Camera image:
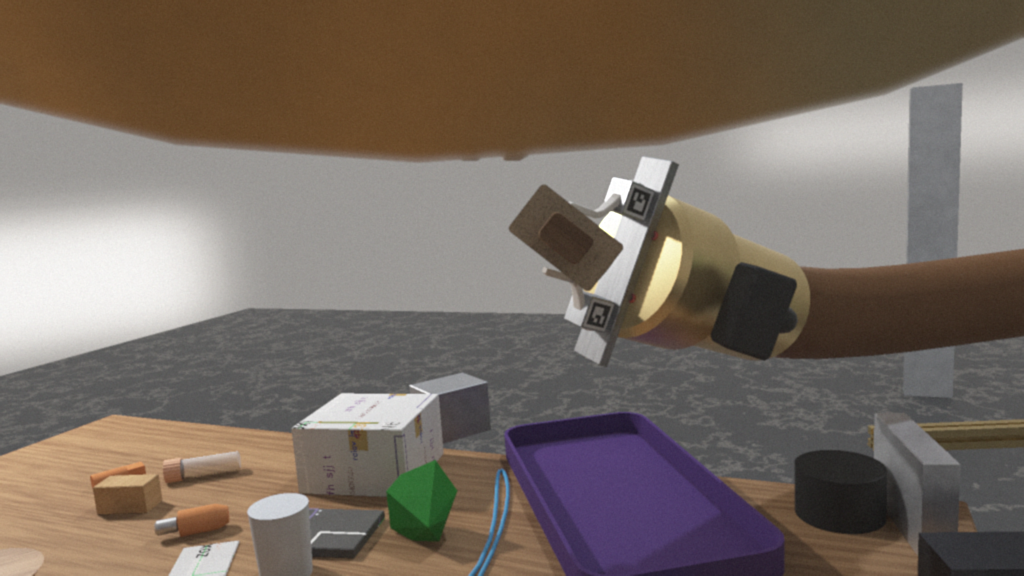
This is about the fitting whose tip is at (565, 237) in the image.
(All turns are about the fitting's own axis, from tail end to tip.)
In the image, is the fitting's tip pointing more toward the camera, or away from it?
Toward
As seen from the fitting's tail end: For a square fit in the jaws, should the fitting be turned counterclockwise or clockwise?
Clockwise
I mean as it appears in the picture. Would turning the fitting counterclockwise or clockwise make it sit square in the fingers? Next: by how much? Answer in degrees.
19° counterclockwise
